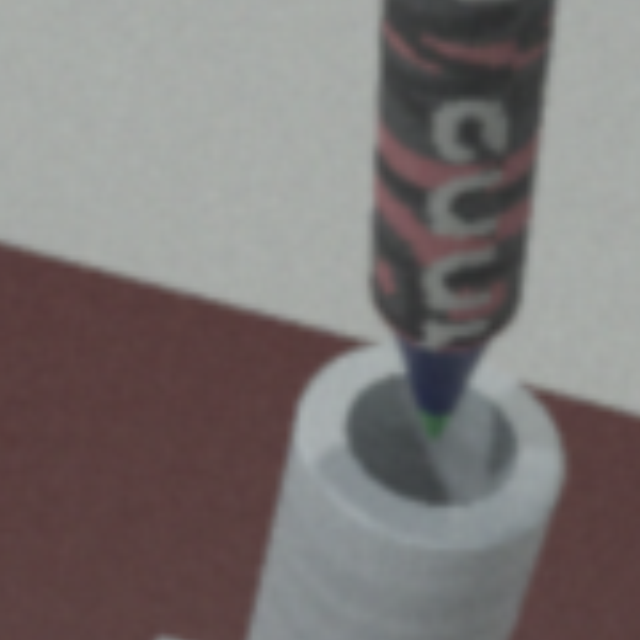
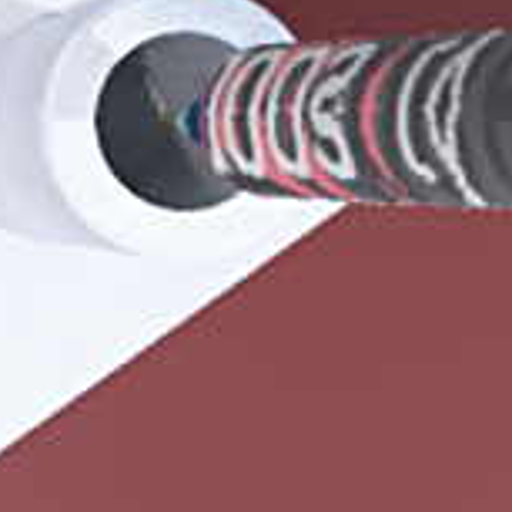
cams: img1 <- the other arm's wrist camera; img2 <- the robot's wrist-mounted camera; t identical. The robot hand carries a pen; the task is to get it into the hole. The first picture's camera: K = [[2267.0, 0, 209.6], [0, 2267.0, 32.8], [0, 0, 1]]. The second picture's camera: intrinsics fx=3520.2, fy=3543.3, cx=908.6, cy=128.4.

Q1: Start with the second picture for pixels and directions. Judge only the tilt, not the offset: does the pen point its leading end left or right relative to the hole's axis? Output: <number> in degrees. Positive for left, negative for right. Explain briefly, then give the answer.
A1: Leading end at [184, 121]
30 mm back along its center line: [406, 120]
If it were straight, that would be at [293, 112]
The difference has a component of 115.6 px right
At about 20.82 px/mm, that's 115.6 / 20.82 = 5.6 mm
Its tail end leans asin(5.6 / 30) = 11° that way, so its leading end points left
=> +11
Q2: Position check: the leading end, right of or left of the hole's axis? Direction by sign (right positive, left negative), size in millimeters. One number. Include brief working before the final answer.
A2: Leading end at [184, 121], hole at [186, 121]
Gap along the axis ≈ 0.2 mm
Pushed straight in, it lands at [183, 121]
Its miss has a component of 2.3 px left
Scale that way ≈ 18.24 px/mm
Offset = 2.3 / 18.24 = 0.1 mm
=> -0.1
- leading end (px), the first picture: [434, 433]
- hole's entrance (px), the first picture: [431, 437]
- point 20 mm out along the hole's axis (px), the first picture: [504, 177]
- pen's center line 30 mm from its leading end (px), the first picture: [463, 64]
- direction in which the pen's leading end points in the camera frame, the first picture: [0.02, 0.71, 0.71]
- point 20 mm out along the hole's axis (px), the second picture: [254, 115]
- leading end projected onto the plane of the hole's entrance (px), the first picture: [433, 436]
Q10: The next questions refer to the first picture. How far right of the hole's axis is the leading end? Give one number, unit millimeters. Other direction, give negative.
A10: +0.1
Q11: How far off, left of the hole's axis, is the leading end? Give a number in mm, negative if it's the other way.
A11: -0.1
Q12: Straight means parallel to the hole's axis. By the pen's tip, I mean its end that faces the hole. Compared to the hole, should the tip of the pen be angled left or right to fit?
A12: Left.
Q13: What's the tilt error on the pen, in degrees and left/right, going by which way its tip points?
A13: 6° right
